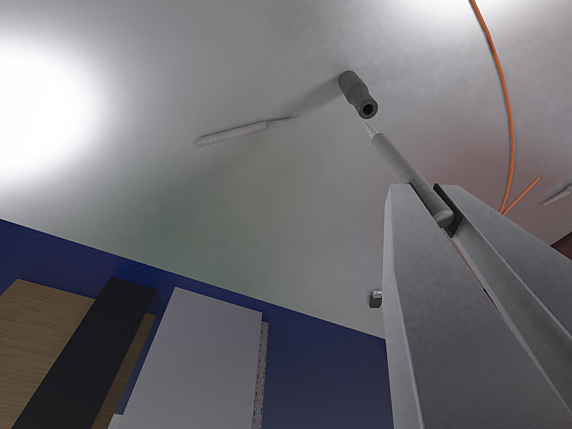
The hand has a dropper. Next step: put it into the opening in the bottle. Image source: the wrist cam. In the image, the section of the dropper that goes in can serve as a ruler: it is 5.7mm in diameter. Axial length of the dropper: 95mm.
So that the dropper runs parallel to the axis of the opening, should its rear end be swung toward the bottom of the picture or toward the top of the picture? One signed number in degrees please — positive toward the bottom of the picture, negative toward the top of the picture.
-1.2
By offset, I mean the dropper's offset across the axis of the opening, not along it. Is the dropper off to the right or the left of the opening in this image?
The left
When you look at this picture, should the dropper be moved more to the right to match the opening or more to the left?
right
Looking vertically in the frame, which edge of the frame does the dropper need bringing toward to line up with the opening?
The top edge
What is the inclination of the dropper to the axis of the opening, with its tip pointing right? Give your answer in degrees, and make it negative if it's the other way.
-5.0
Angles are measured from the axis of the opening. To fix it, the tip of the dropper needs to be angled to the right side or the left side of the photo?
It needs to be angled to the right side.
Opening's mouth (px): (368, 109)
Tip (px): (365, 123)
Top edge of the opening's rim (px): (369, 104)
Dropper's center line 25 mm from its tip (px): (378, 139)
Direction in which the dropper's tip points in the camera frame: [-0.07, -0.63, 0.78]
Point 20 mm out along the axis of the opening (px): (375, 120)
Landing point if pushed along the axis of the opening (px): (363, 120)
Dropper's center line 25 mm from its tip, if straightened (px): (374, 138)
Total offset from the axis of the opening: 6.8 mm
